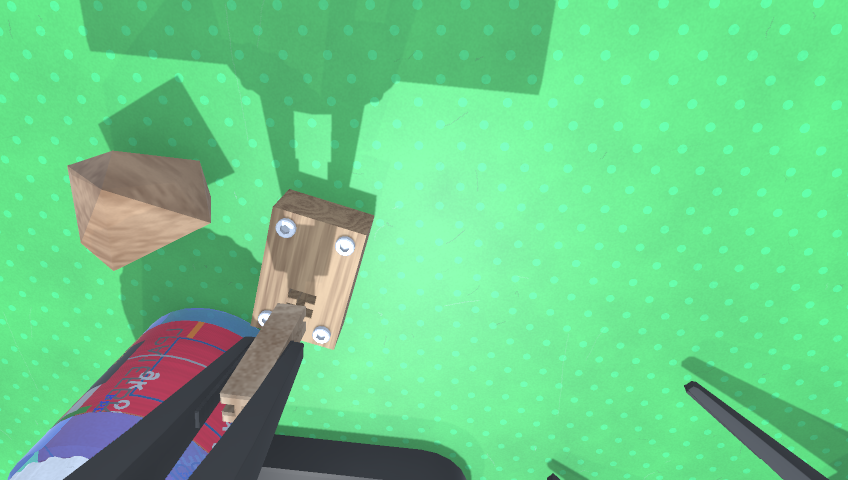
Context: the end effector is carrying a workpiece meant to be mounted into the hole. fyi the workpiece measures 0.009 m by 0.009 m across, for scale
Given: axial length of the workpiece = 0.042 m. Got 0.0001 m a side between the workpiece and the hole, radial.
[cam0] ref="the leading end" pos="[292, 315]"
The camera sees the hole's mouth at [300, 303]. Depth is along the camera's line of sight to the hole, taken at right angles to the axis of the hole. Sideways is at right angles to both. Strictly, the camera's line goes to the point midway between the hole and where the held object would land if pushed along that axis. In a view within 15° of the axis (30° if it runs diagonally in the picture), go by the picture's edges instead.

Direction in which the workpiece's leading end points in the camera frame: [0.08, -0.42, 0.91]
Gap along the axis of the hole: 0.98 cm
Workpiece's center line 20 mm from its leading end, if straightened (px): [271, 355]
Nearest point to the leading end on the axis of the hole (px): [291, 320]
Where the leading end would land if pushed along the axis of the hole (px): [301, 299]
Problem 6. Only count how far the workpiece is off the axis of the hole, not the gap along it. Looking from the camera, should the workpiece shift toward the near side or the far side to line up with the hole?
Far side
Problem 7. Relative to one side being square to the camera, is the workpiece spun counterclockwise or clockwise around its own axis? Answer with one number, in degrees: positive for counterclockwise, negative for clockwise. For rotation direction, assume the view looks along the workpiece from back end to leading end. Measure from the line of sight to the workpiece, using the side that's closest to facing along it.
25.4
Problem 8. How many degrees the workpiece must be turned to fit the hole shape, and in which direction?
12.1° clockwise
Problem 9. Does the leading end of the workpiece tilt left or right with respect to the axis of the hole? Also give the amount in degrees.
0.6° right
